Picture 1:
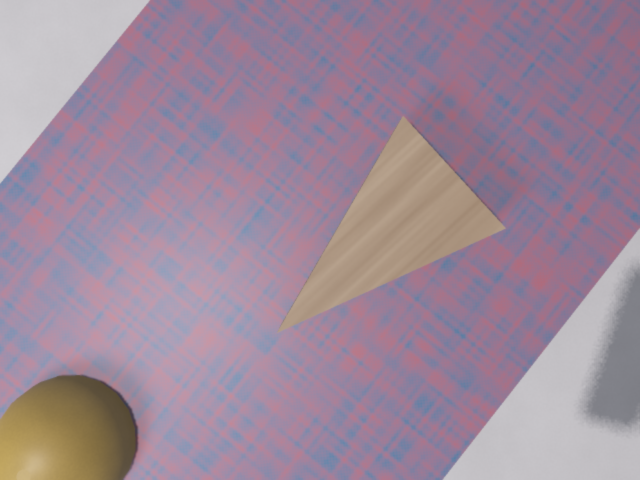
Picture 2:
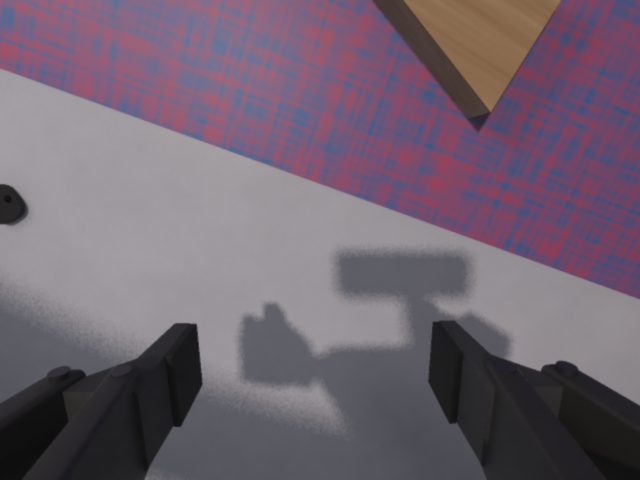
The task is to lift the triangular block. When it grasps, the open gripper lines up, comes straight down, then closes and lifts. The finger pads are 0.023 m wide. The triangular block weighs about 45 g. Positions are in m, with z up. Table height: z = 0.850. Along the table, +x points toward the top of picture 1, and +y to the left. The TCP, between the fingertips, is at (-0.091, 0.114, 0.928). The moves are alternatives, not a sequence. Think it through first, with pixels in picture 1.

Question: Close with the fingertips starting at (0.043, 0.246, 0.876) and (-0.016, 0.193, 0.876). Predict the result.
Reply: Open fingertips: (321, 147) and (451, 291)
Their height above the table: 0.026 m
Way in: clear.
Between the pads: nothing. They close 0.002 m short of it.
Answer: The fingers miss it, and close on air.

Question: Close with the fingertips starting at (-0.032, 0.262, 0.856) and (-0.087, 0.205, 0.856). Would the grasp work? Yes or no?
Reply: Open fingertips: (285, 323) and (411, 446)
Their height above the table: 0.006 m
Way in: a finger hits the triangular block at (281, 330).
Answer: No
